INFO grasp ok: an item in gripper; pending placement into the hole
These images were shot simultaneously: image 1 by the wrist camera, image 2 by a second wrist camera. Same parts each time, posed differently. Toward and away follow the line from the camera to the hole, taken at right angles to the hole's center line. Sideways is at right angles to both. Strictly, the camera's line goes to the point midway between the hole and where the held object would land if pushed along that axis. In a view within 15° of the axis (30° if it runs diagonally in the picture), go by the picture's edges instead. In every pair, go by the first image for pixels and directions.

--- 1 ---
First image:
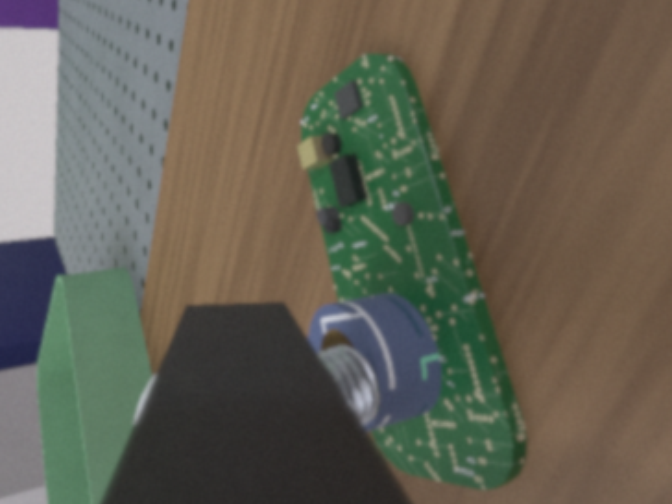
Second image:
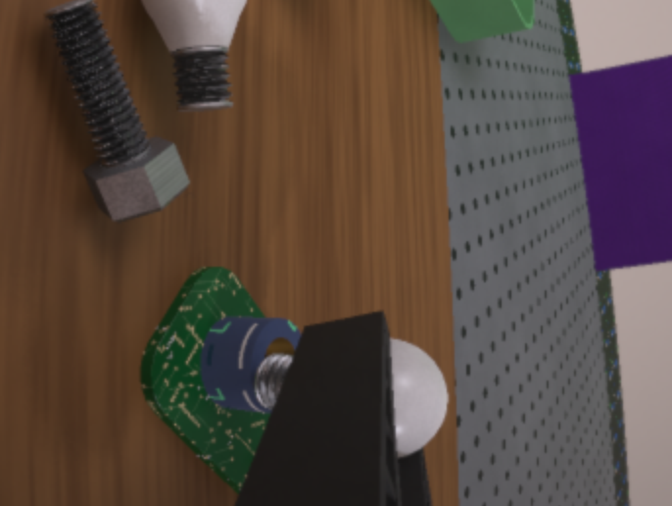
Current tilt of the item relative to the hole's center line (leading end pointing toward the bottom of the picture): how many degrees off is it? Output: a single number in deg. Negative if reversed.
-3.1
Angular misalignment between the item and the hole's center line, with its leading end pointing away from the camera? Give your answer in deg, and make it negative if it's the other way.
+6.8
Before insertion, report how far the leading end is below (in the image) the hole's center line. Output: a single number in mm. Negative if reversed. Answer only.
+3
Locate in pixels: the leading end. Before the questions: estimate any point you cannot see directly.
(354, 383)
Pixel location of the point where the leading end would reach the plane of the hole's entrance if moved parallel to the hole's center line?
(362, 381)

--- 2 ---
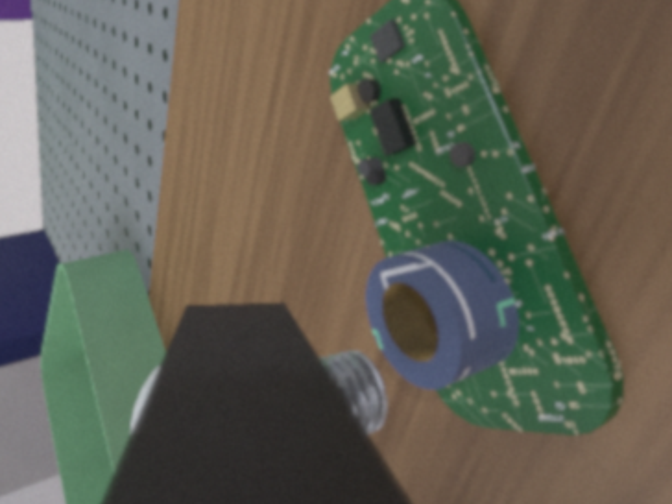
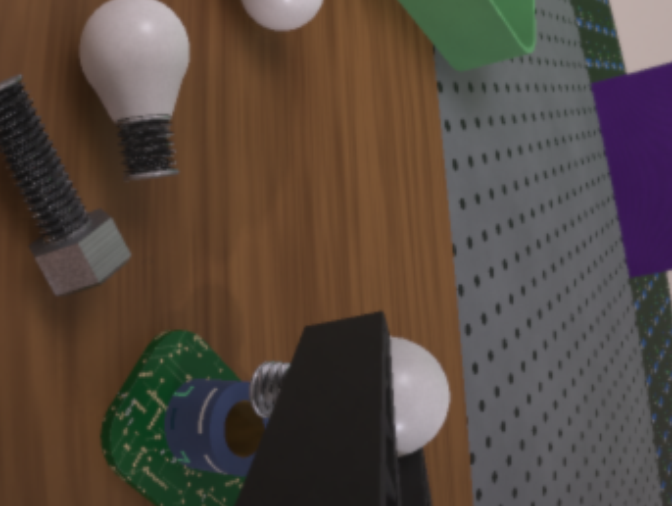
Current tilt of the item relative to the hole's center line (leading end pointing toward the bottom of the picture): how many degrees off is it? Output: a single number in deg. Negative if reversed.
+5.2
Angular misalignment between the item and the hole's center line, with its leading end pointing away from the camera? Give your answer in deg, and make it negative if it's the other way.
0.0
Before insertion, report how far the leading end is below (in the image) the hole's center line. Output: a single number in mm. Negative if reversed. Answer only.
+8
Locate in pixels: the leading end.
(364, 389)
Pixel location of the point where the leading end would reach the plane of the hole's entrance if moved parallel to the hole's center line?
(404, 373)

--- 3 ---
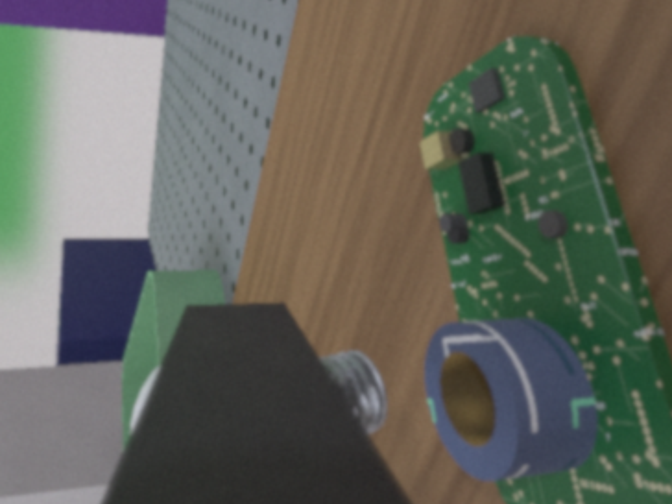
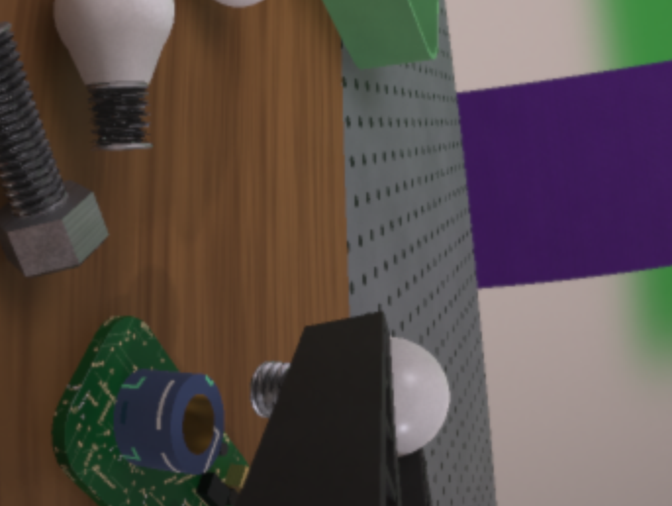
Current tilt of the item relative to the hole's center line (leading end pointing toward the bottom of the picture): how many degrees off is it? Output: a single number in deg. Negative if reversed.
-7.7
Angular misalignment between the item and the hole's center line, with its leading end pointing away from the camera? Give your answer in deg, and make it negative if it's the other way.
+6.7
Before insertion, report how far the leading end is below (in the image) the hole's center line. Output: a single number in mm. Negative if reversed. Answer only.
-3
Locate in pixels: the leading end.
(364, 389)
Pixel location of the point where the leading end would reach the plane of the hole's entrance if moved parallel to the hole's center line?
(423, 384)

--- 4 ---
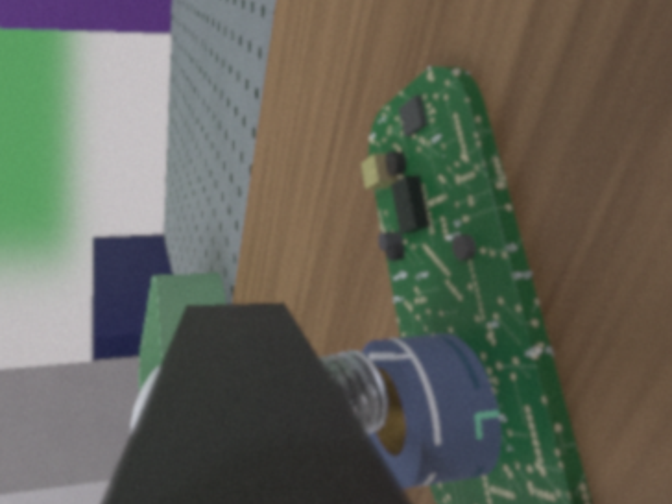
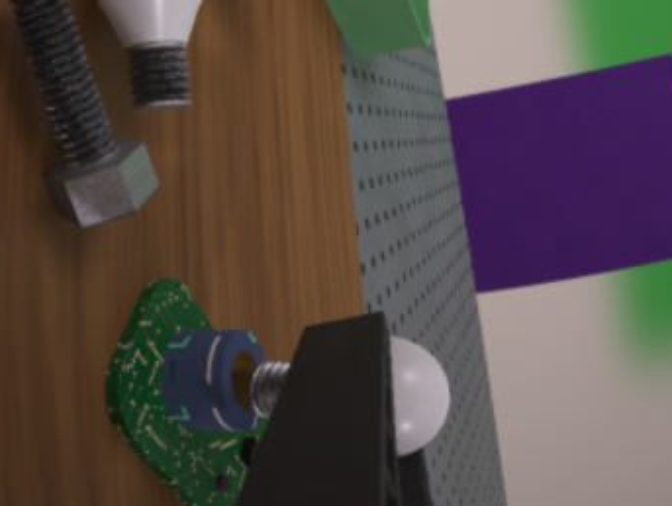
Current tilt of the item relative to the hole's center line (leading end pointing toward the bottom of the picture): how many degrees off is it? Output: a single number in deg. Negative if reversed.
-6.8
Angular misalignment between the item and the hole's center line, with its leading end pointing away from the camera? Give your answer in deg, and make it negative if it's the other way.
+10.0
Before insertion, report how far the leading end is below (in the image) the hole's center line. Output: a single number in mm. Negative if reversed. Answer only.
-4
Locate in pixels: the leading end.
(364, 389)
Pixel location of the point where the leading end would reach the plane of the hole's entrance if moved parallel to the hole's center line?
(382, 387)

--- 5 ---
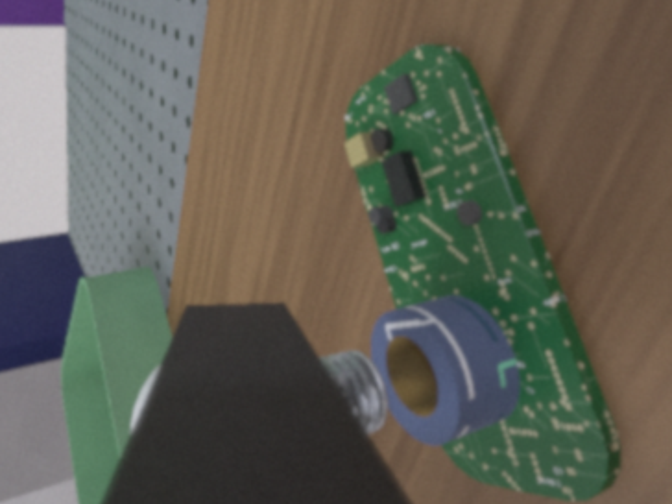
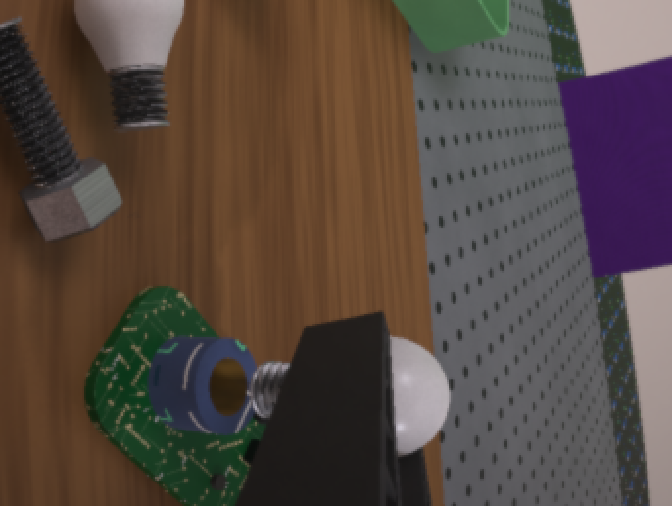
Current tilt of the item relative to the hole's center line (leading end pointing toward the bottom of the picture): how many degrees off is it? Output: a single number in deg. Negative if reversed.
+2.0
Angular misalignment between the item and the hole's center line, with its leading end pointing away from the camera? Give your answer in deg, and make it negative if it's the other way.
+1.3
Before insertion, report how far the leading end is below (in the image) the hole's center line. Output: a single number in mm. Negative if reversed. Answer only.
0
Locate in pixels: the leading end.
(364, 389)
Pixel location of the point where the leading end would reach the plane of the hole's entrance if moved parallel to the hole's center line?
(410, 374)
